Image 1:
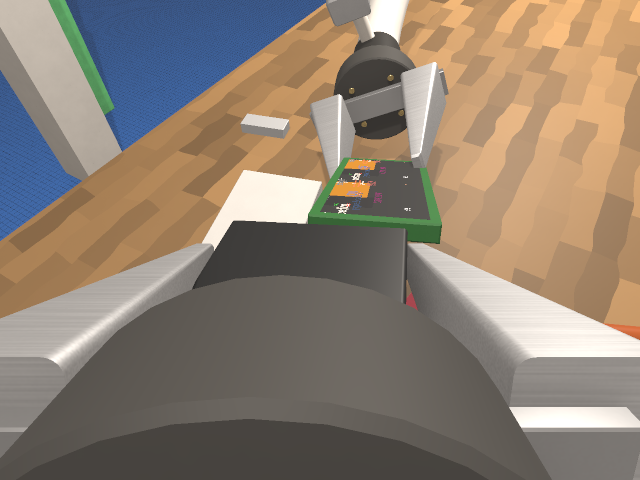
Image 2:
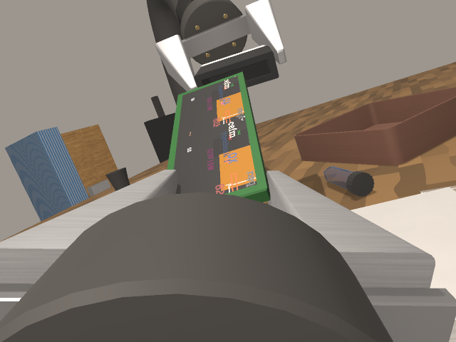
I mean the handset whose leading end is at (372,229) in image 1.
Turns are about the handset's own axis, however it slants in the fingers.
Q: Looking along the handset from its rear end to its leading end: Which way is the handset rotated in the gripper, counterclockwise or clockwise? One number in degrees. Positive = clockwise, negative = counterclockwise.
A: -20
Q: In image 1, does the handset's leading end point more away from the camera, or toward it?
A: Toward
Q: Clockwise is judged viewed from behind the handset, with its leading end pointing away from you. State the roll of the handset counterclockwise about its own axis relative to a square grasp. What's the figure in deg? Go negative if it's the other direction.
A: 20
